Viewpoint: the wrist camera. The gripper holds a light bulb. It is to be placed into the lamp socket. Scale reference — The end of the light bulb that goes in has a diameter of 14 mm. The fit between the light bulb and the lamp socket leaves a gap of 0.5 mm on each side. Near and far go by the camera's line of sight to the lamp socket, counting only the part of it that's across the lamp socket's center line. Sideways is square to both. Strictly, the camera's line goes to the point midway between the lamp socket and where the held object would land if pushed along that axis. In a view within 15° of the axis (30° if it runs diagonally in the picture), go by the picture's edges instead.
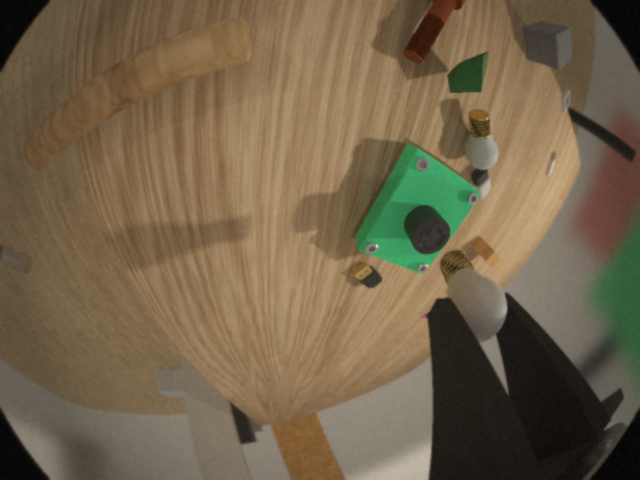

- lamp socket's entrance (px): (432, 237)
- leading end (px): (452, 260)
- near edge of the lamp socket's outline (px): (425, 227)
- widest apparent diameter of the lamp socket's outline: 30 px
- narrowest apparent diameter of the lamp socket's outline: 23 px
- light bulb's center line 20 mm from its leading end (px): (467, 291)
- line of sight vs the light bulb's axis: 43°
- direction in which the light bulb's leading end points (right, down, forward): [0.16, -0.53, 0.84]
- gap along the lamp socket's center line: 15.8 mm
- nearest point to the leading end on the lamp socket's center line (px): (445, 256)
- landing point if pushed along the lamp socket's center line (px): (439, 241)
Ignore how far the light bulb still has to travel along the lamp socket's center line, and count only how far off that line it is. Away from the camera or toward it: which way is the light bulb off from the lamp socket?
away
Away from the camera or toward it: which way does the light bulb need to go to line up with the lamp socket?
toward
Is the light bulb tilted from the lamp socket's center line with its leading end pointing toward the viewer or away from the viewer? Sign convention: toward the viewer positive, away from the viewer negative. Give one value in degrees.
-6
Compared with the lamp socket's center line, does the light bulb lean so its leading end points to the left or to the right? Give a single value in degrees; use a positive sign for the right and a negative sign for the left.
+5
